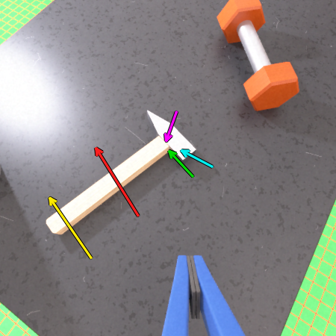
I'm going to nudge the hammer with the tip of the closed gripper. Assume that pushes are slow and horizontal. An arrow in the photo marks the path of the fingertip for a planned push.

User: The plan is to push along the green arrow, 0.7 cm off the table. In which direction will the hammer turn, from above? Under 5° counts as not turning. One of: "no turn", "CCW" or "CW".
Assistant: no turn
